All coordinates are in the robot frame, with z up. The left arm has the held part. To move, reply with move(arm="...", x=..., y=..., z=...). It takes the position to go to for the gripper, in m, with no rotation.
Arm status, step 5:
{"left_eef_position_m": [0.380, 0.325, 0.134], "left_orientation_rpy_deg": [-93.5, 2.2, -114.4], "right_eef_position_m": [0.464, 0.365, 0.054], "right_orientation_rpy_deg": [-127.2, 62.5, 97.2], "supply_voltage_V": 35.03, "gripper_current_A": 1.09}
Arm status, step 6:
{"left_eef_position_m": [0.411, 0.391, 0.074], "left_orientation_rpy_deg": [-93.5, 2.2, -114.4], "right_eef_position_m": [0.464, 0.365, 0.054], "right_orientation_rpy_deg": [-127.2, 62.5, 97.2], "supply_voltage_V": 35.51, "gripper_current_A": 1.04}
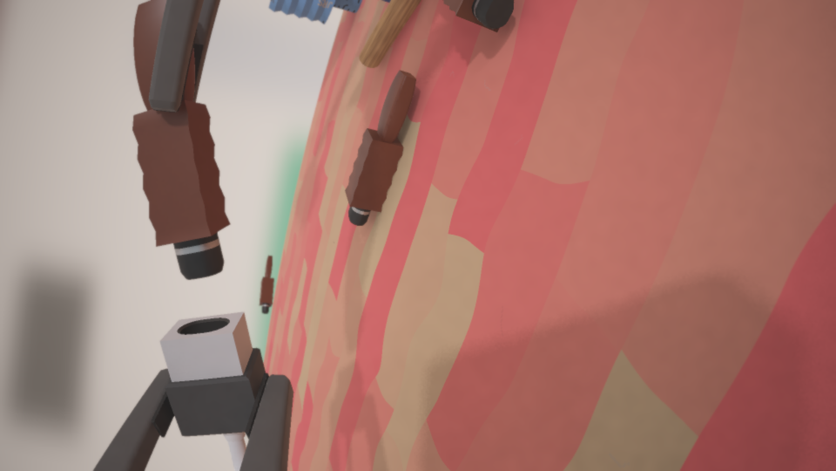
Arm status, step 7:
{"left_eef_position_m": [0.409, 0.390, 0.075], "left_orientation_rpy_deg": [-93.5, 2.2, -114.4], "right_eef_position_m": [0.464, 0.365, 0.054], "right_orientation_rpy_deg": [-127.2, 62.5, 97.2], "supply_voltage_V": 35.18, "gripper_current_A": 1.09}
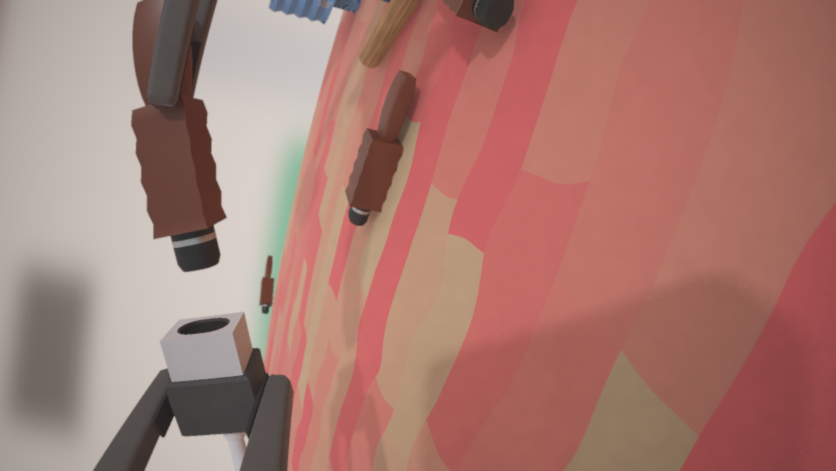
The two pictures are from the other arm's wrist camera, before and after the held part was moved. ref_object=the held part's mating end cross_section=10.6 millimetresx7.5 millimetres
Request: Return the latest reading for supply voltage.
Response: 35.18 V

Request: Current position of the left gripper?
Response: [0.409, 0.390, 0.075]

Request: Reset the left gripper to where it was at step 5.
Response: move(arm="left", x=0.380, y=0.325, z=0.134)
